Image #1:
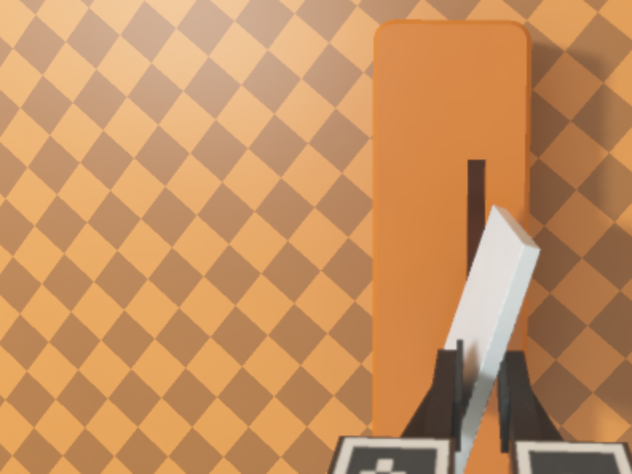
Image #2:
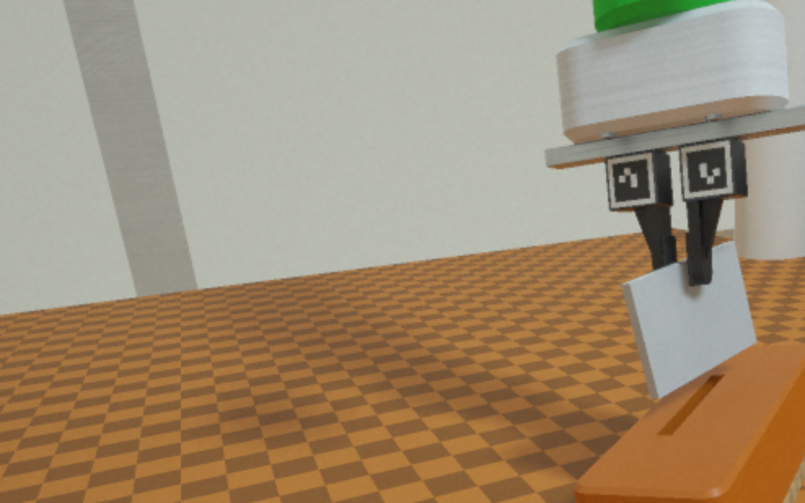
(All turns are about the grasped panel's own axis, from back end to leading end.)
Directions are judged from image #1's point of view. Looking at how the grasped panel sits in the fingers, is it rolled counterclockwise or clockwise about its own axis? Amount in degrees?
clockwise, 18 deg
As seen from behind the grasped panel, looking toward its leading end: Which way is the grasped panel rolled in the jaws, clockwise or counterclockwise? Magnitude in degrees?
clockwise, 18 deg
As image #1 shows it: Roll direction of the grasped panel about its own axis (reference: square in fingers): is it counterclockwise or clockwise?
clockwise
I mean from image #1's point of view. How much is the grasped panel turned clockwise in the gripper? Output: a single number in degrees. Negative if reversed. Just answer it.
18
